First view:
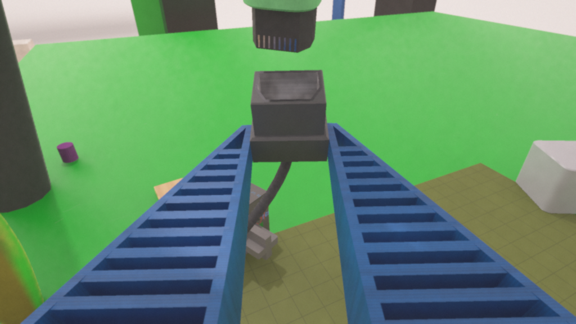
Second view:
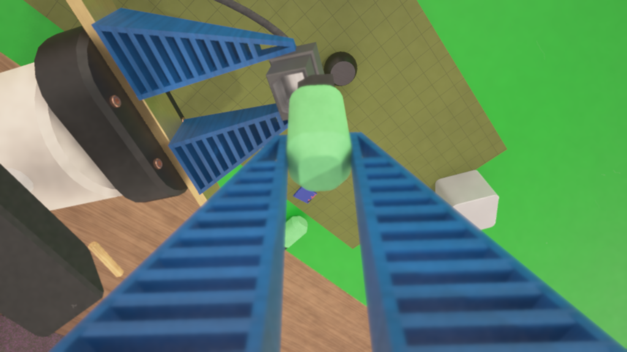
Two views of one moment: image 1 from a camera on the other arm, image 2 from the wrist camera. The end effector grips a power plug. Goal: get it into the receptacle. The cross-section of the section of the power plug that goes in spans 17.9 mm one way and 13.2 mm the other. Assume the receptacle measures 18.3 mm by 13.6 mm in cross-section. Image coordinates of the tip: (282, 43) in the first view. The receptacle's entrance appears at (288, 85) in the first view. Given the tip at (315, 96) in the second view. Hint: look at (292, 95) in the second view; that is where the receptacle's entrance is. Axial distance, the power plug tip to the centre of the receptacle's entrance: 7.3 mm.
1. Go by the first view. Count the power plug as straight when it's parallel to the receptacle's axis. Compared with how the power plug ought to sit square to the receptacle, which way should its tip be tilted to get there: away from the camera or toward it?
Away from the camera

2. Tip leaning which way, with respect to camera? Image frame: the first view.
Toward the camera.

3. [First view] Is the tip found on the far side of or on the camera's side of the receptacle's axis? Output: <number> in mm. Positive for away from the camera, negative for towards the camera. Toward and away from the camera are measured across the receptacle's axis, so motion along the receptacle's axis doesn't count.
11.4

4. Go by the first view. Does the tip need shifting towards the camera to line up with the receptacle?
yes

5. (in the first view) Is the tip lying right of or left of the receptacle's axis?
left

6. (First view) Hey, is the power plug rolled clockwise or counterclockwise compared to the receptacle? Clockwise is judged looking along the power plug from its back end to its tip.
clockwise

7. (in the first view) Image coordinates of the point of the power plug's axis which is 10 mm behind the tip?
(282, 8)

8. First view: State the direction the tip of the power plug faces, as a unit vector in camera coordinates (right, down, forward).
[-0.03, 0.78, 0.63]

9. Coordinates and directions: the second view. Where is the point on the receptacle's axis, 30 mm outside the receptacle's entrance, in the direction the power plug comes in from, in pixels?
(276, 136)

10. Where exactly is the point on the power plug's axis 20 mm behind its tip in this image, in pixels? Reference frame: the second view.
(317, 124)

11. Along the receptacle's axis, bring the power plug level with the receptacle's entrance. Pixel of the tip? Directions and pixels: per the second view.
(318, 87)

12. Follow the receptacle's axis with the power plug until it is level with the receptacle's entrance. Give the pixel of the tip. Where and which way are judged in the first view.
(283, 64)
